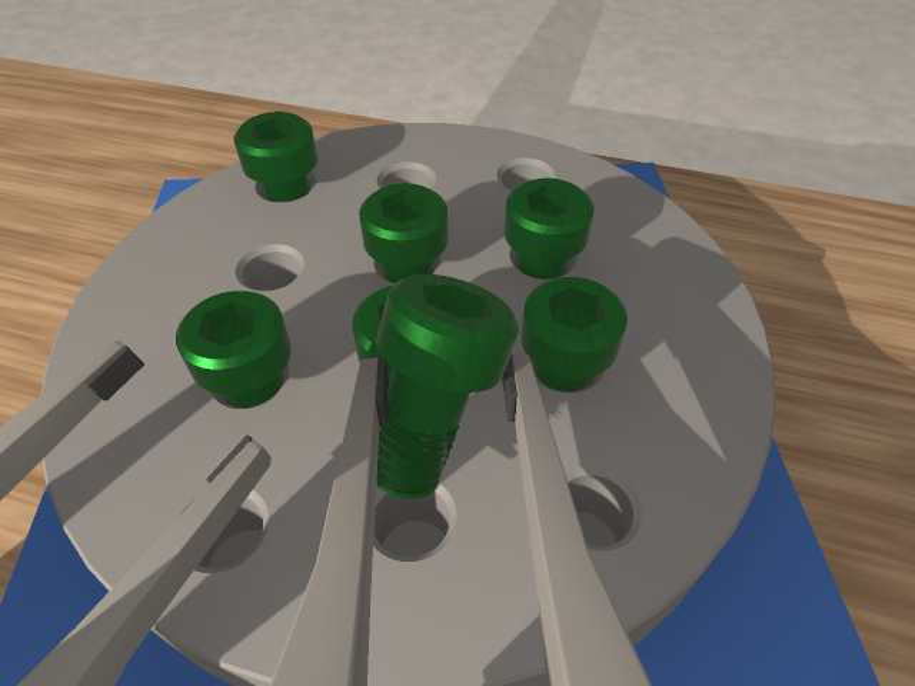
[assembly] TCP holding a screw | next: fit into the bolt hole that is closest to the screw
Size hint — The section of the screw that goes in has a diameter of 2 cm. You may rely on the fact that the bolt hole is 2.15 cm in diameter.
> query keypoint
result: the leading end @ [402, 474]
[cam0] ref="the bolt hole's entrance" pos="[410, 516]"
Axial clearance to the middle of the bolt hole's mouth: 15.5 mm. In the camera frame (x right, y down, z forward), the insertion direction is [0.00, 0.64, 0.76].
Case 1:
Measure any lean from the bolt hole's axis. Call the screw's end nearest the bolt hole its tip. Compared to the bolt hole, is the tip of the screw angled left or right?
Left.
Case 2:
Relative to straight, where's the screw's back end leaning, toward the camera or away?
It's leaning away from the camera.
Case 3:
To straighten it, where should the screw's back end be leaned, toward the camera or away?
It should be leaned toward the camera.
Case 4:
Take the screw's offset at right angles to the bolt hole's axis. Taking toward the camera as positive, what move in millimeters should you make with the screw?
4.7 mm
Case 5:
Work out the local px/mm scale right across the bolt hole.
3.6
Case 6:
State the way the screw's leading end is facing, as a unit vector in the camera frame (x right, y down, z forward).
[-0.28, 0.85, 0.44]
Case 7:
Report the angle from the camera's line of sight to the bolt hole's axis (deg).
25°
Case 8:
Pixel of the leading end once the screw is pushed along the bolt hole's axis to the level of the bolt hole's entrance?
[406, 501]
